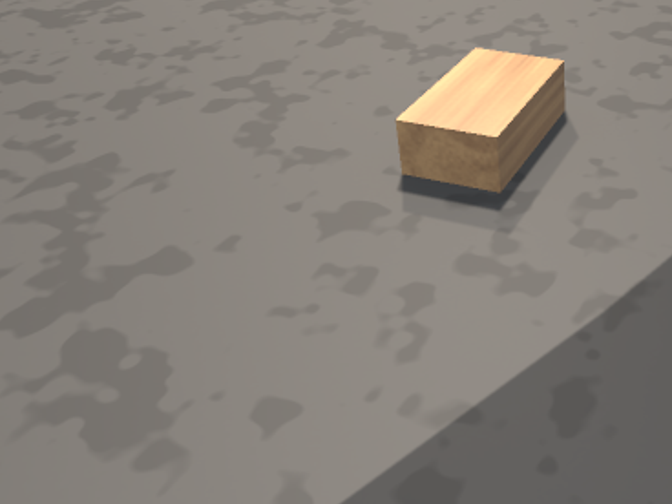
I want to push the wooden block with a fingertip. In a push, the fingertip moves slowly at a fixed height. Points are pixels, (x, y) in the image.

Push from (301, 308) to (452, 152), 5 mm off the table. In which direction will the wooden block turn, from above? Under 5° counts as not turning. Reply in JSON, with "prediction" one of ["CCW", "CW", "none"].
{"prediction": "none"}
